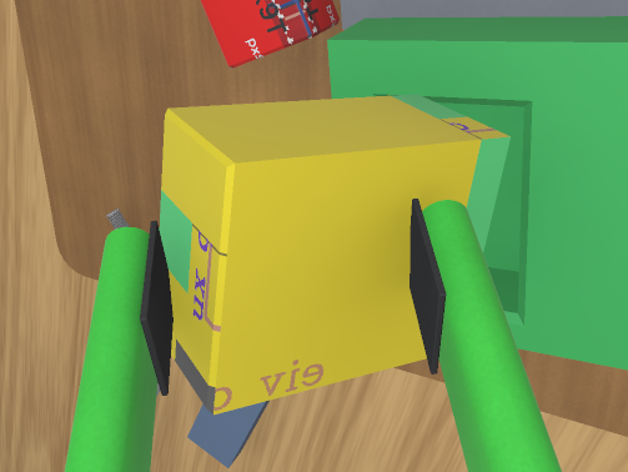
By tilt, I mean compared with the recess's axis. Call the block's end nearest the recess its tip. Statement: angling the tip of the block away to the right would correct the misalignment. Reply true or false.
false

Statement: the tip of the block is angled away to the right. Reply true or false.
true

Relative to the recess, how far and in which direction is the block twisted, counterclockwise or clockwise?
It's twisted 8° clockwise.

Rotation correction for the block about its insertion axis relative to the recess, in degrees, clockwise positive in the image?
-8

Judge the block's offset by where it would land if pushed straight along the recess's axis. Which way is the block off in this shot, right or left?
It's off to the right.

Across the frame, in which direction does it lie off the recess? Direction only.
right

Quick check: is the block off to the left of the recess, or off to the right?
It's off to the right.

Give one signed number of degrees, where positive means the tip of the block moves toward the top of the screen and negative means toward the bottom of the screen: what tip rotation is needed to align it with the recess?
7

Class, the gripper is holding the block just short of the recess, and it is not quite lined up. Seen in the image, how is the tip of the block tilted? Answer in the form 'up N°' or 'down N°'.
down 7°

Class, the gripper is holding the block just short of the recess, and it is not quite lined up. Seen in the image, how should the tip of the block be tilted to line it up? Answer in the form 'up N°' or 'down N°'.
up 7°

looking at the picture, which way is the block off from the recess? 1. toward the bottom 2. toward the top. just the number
2

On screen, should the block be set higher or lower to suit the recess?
lower
